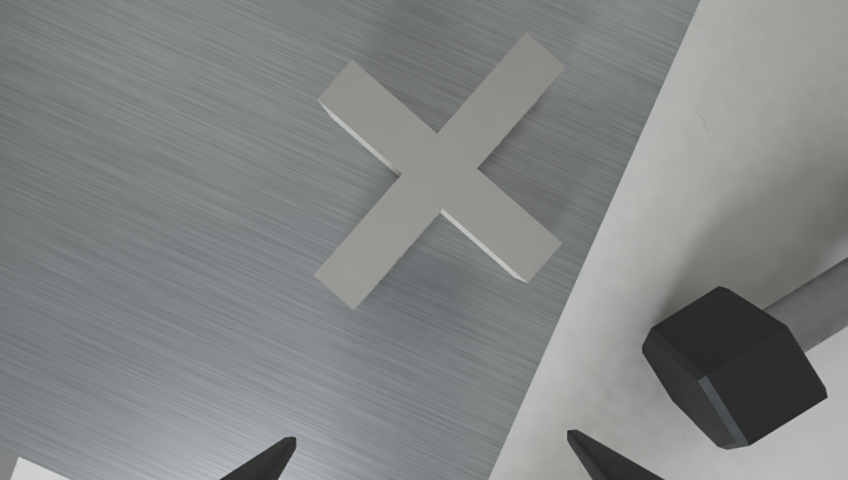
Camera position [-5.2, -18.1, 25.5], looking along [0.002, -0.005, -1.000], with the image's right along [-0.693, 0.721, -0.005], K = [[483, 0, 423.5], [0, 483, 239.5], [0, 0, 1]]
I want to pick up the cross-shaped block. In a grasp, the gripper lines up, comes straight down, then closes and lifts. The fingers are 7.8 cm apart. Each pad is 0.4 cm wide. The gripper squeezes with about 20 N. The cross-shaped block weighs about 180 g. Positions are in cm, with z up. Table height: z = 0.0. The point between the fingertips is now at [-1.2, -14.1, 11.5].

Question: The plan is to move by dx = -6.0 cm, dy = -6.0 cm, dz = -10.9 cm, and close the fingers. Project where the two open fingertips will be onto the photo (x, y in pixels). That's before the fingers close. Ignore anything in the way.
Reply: [350, 190] and [501, 186]

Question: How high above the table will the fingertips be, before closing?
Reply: 0.6 cm

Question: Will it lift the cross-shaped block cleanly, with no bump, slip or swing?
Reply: Yes

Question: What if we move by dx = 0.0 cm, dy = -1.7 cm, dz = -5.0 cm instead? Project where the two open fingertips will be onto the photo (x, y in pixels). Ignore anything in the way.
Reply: [299, 359] and [498, 354]

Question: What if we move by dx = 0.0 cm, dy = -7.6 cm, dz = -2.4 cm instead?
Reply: [153, 257] and [383, 251]

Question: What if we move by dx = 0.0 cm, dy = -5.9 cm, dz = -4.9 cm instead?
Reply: [222, 285] and [421, 280]
